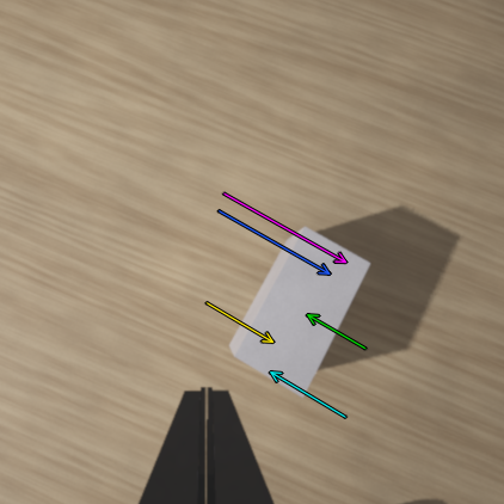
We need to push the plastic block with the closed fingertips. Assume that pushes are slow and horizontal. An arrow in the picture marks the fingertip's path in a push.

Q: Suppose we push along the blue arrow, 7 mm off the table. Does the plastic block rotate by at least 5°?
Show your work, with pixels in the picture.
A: The push goes from (219, 211) to (329, 273).
In the picture, it goes mostly right.
The center of mass is at (293, 307). Projected to the push's height, it's at (288, 307).
The push's line passes above the center of mass.
Pushing right, above the center of mass, turns it clockwise.
Answer: Yes.
